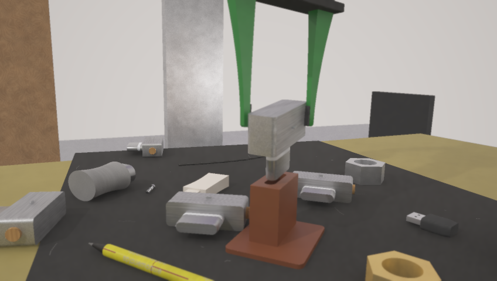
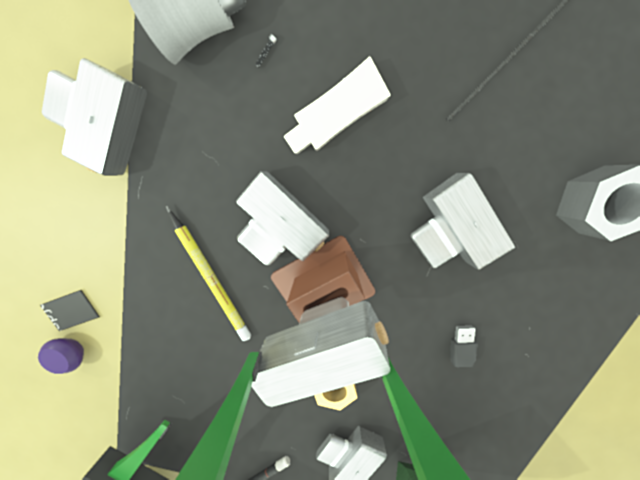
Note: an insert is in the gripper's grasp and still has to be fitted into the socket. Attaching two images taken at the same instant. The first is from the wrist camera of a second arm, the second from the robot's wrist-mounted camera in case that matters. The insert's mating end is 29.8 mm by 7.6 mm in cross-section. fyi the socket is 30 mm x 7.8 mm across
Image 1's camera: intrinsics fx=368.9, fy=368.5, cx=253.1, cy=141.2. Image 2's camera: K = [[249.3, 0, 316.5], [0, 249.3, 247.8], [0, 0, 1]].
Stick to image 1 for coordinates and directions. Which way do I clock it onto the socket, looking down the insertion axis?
Counterclockwise
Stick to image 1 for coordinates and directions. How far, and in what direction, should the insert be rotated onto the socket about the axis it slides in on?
3.1 degrees counterclockwise
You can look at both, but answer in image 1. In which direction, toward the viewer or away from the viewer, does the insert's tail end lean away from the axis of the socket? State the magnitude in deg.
6.2° toward
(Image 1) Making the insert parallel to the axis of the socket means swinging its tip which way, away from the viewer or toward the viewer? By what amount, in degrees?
6.2° toward
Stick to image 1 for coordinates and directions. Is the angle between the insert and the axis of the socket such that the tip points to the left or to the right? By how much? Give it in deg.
0.5° right
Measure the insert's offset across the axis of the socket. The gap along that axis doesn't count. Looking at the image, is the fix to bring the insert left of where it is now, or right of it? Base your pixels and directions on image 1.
The fix is to bring it left.
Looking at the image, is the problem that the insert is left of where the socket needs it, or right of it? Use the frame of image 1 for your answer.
It's right of it.
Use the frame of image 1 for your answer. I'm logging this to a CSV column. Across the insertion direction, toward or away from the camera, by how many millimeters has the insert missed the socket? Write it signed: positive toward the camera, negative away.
1.9
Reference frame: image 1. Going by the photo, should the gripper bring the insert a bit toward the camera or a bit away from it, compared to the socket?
A bit away from the camera, 1.9 mm.
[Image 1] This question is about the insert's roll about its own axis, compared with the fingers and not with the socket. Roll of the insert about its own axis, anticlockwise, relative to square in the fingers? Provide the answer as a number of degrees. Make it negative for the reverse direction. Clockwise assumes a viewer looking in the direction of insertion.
26.9
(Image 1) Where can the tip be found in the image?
[278, 173]
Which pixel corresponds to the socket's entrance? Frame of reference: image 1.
[275, 178]
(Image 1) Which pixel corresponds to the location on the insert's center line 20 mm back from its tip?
[278, 145]
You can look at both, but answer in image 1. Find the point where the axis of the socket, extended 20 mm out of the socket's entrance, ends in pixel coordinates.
[276, 150]
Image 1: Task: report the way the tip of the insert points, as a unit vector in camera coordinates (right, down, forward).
[-0.01, 0.96, 0.29]
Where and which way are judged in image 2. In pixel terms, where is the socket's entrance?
[325, 301]
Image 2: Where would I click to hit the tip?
[324, 309]
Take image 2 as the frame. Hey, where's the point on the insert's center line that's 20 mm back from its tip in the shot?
[321, 332]
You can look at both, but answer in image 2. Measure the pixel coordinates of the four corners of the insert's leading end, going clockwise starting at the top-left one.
[301, 312], [344, 295], [349, 306], [307, 321]
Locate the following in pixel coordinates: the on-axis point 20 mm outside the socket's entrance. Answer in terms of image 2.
[325, 321]
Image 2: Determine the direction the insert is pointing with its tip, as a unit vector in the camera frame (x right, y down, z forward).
[0.12, -0.36, 0.93]
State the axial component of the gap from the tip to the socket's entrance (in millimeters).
4.5
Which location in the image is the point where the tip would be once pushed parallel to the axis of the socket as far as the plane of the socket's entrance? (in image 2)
[325, 305]
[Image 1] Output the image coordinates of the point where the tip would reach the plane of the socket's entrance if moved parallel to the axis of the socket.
[277, 179]
